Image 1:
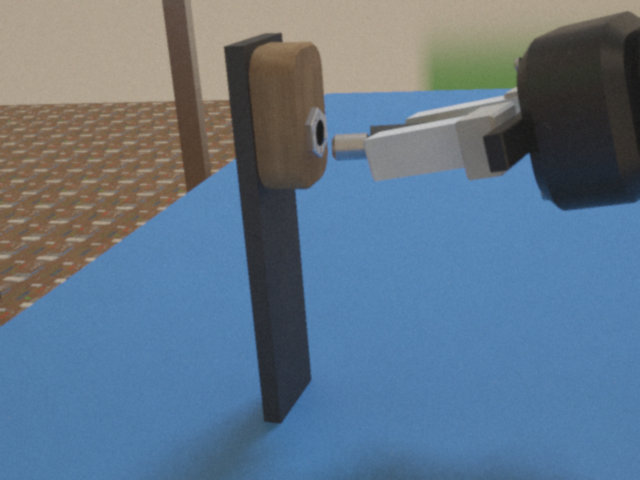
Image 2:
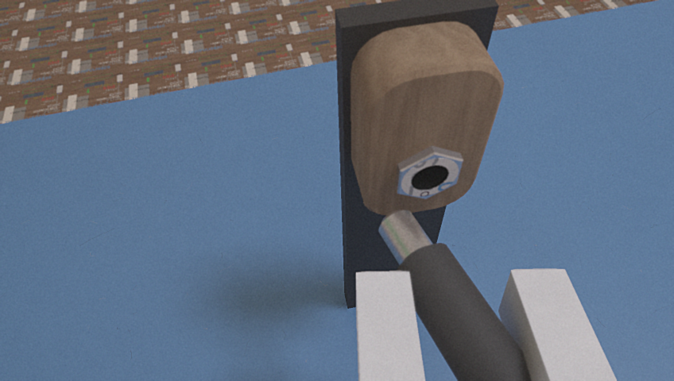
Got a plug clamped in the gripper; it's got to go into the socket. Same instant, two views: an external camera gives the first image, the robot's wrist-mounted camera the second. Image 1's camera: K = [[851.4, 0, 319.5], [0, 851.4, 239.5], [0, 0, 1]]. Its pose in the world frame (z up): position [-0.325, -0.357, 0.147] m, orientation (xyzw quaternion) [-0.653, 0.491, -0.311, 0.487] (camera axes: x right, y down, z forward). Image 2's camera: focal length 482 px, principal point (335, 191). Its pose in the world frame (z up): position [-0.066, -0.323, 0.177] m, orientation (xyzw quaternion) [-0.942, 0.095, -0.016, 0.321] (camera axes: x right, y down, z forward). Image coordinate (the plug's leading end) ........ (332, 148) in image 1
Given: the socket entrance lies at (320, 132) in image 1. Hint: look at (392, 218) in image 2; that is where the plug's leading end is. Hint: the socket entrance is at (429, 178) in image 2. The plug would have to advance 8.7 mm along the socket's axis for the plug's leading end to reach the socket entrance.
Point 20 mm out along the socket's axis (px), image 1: (371, 133)
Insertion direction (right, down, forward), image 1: [-0.94, -0.05, 0.33]
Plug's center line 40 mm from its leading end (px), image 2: (487, 362)
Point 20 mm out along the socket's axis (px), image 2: (455, 242)
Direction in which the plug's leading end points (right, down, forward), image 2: [-0.42, -0.71, 0.57]
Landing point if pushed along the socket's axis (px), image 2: (384, 192)
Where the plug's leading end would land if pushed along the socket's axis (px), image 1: (309, 147)
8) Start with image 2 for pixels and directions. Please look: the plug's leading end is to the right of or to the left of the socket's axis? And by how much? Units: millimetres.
Left, 12.5 mm
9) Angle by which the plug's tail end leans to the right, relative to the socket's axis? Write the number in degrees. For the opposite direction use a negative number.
13
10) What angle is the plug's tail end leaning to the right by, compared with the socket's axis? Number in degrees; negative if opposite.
13
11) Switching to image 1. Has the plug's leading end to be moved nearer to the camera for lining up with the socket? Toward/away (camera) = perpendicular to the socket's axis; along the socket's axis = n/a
No
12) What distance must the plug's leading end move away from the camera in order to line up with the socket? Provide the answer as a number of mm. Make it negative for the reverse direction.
11.2
